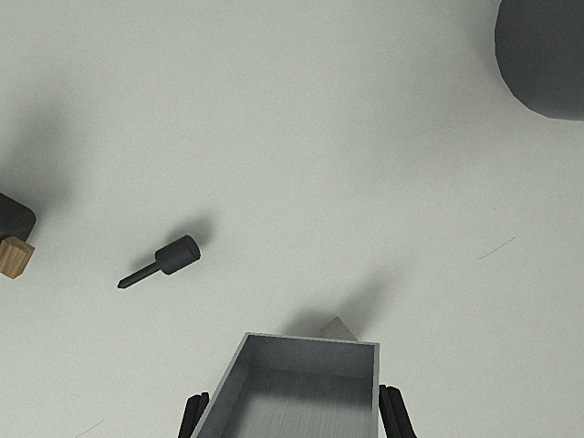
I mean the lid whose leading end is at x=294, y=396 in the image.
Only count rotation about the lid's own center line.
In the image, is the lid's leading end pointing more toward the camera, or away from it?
Toward
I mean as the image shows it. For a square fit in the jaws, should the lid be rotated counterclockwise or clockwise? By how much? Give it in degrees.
13 deg counterclockwise
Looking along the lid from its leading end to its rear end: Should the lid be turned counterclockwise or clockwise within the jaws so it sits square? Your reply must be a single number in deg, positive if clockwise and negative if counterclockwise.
-13
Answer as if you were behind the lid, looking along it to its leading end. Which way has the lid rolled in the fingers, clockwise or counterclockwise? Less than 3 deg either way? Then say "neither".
Counterclockwise
